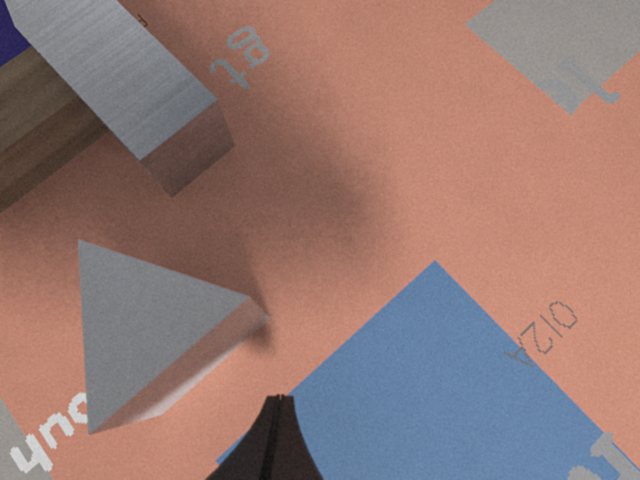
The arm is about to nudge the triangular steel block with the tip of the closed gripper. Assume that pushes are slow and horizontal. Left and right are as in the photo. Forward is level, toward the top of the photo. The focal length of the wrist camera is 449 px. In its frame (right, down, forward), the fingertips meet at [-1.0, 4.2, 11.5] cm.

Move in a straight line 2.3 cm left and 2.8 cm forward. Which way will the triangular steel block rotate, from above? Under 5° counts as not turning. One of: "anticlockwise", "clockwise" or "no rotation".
anticlockwise

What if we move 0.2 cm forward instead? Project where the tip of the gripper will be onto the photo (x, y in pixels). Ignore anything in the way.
[281, 393]

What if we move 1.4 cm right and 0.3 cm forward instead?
[334, 388]

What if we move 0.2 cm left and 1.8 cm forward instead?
[275, 329]

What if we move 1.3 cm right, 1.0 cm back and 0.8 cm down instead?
[329, 438]
